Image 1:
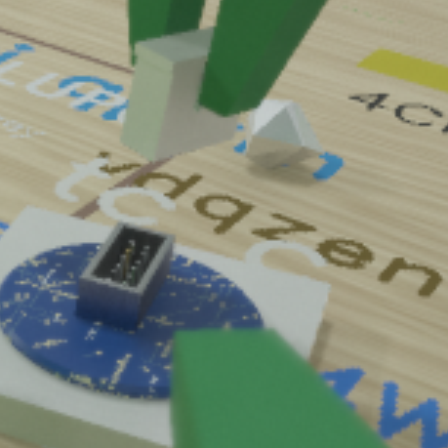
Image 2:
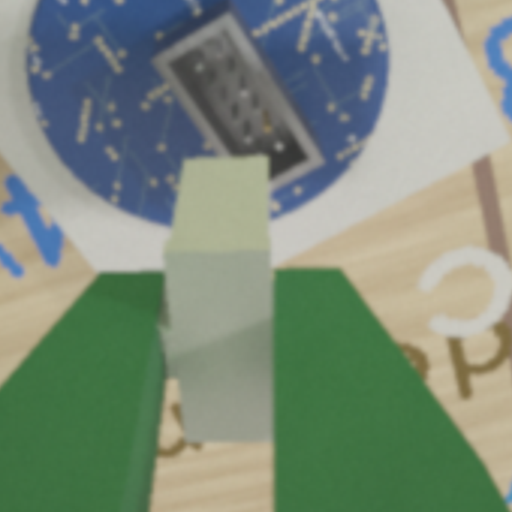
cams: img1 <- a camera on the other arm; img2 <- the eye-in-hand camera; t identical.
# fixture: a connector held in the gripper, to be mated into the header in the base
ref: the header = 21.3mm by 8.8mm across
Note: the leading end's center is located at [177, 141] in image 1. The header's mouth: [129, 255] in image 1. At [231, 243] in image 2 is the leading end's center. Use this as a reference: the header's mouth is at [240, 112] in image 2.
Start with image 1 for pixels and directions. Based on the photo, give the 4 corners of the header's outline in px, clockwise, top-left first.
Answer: [123, 225], [167, 236], [136, 288], [90, 275]
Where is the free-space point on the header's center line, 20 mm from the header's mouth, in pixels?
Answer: [145, 159]
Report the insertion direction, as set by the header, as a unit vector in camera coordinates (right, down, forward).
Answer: [-0.07, 0.84, 0.54]
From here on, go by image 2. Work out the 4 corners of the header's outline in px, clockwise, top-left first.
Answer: [166, 63], [225, 28], [310, 159], [253, 190]
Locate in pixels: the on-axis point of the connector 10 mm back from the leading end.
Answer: [227, 297]
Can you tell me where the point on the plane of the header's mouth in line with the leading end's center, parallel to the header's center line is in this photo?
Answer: [230, 154]
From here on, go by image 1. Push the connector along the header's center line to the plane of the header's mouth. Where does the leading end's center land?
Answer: [158, 250]
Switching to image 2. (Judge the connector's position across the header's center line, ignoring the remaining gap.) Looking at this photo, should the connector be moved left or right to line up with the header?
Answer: It should be moved right.
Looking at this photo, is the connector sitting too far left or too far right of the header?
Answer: It's sitting too far left.
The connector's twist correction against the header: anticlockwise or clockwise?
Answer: The twist correction is anticlockwise.
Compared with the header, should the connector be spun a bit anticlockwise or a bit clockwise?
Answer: anticlockwise
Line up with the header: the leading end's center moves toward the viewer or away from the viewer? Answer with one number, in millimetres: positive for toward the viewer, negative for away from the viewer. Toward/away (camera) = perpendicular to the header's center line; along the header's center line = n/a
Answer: 6.1
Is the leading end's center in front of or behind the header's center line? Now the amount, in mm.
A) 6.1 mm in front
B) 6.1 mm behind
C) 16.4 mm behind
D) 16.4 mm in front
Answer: B
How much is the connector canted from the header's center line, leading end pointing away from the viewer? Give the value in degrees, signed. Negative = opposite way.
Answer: -1
